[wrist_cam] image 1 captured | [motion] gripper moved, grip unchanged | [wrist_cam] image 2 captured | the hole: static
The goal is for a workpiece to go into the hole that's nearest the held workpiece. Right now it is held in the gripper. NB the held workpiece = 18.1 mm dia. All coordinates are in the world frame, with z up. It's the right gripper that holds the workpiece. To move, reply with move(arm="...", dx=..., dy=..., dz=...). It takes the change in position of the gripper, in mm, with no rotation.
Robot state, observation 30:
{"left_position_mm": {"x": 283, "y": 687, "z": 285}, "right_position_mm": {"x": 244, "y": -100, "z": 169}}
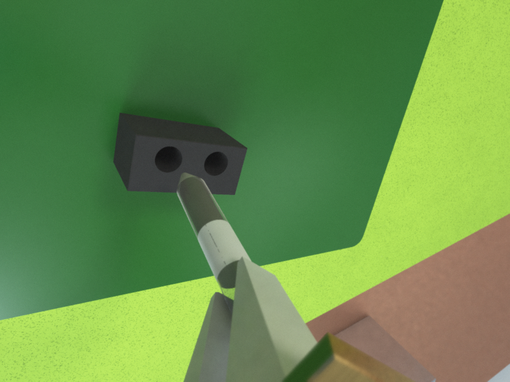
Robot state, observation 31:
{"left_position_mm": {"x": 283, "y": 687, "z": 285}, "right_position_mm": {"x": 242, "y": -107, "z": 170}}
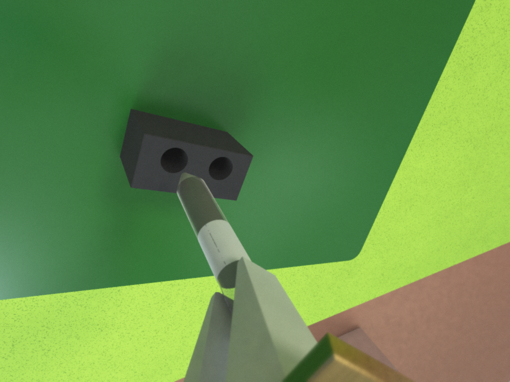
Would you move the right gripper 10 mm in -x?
move(arm="right", dx=-10, dy=0, dz=0)
